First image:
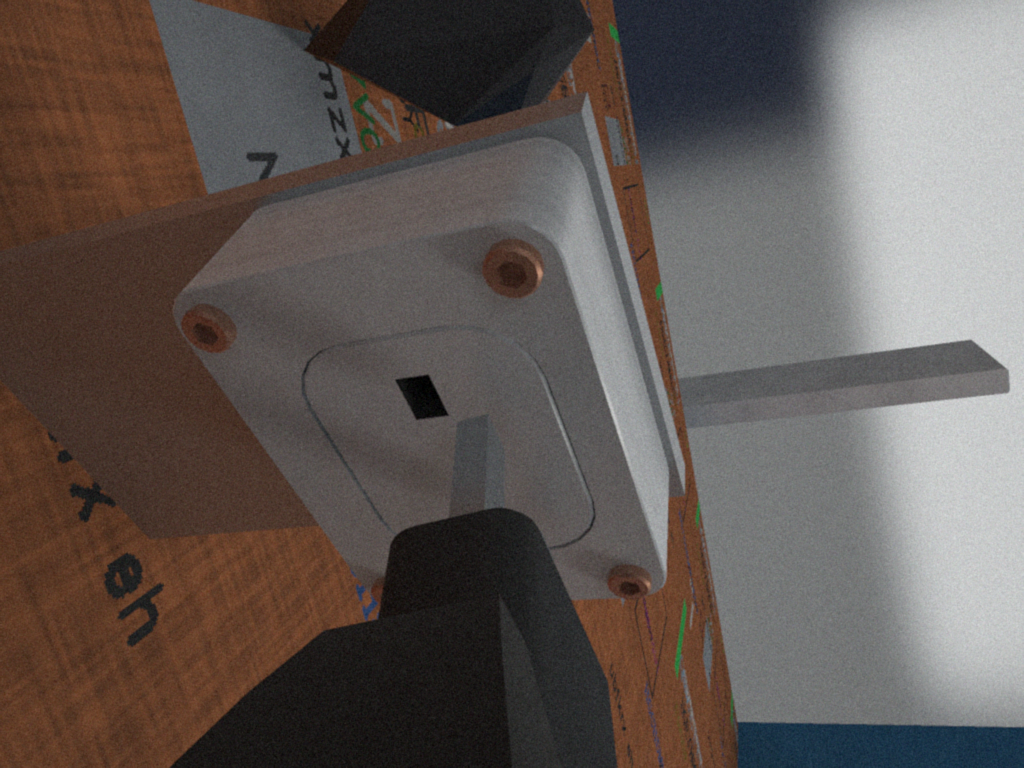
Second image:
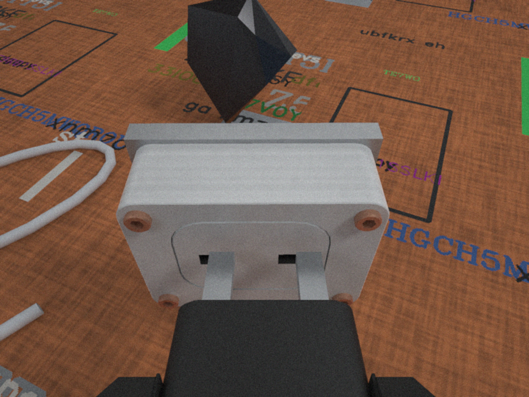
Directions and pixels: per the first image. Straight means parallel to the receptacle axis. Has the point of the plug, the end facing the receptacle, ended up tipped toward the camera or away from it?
Away from it
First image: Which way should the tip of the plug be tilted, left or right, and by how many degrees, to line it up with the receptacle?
Right, 9 degrees
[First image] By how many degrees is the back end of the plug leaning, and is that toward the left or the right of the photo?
9°, toward the right.
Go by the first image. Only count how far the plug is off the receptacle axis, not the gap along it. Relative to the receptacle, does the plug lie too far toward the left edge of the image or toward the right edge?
It lies too far toward the right edge.
